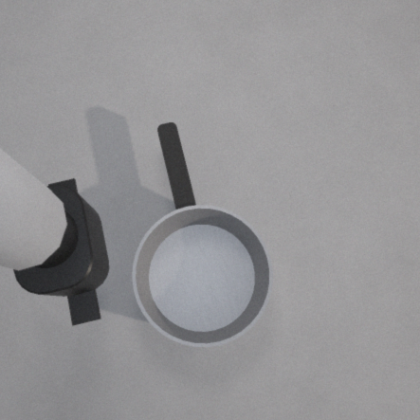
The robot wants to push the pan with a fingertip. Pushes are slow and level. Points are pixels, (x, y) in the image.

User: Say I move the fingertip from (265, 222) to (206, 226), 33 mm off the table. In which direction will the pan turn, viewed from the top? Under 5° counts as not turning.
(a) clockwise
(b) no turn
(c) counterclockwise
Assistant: c
